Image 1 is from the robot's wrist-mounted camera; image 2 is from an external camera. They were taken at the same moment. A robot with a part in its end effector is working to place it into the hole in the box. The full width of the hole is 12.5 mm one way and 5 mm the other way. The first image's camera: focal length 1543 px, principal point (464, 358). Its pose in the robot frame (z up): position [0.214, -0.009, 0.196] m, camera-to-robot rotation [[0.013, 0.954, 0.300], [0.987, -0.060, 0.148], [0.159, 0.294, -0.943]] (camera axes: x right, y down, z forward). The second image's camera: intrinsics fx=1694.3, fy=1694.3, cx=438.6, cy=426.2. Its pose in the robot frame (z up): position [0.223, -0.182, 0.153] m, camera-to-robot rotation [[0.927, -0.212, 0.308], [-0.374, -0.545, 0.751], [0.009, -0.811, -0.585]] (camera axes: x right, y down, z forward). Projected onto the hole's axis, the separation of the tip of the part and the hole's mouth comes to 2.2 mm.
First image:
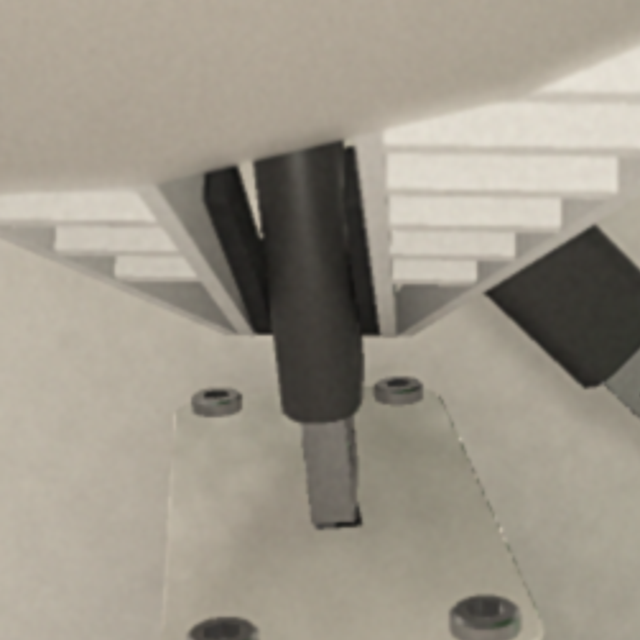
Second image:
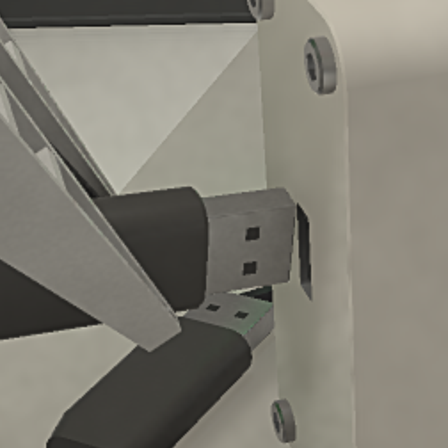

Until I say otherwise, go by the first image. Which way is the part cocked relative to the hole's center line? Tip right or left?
Right

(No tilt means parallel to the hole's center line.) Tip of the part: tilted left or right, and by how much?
Right by 3°

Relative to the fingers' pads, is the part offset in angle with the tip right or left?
Right

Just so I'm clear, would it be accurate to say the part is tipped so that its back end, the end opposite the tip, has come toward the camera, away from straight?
Yes

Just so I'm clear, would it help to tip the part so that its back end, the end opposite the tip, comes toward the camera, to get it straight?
No

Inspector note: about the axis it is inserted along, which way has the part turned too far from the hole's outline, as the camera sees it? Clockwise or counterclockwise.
clockwise

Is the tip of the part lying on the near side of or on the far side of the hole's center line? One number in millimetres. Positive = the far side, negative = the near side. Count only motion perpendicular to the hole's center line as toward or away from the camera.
-3

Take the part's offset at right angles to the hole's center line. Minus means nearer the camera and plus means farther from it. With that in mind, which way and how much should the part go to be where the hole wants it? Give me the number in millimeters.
+3 mm
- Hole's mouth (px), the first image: (334, 504)
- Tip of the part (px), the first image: (336, 496)
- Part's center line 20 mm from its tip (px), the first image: (317, 318)
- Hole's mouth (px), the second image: (304, 252)
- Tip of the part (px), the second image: (287, 234)
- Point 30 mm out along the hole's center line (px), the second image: (73, 296)
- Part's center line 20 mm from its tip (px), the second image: (135, 256)
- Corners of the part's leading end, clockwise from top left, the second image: (284, 185), (297, 205), (289, 282), (277, 262)
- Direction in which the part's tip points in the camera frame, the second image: [0.90, -0.18, 0.40]
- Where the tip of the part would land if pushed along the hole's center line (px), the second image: (303, 231)
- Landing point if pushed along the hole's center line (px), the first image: (336, 515)
